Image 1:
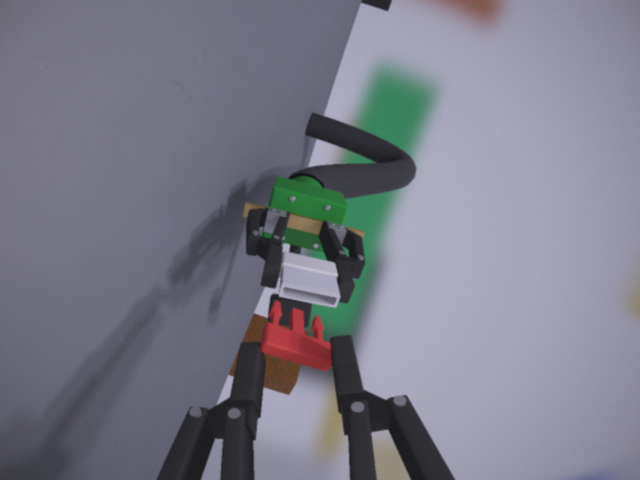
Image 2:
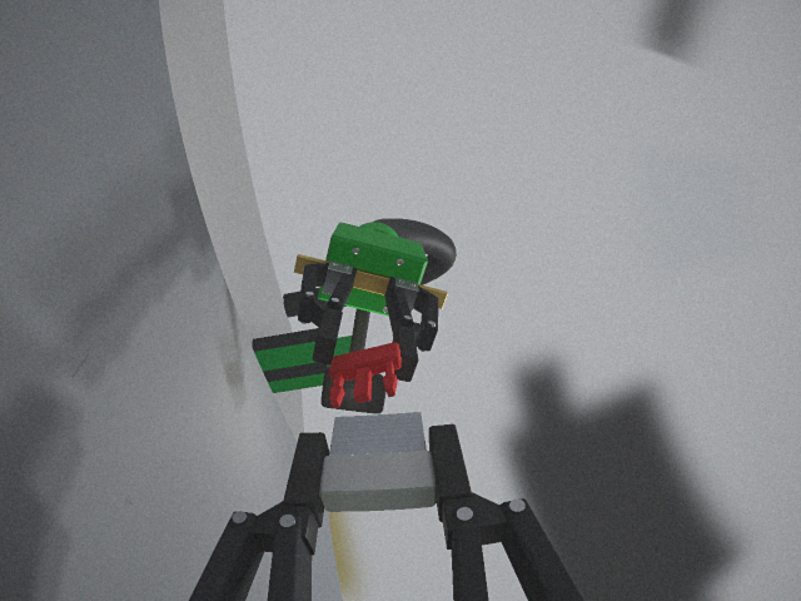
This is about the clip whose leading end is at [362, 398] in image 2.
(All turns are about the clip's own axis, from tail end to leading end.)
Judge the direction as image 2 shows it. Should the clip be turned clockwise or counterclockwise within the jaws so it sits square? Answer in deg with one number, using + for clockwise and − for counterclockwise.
30
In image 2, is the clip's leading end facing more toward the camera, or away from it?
Toward
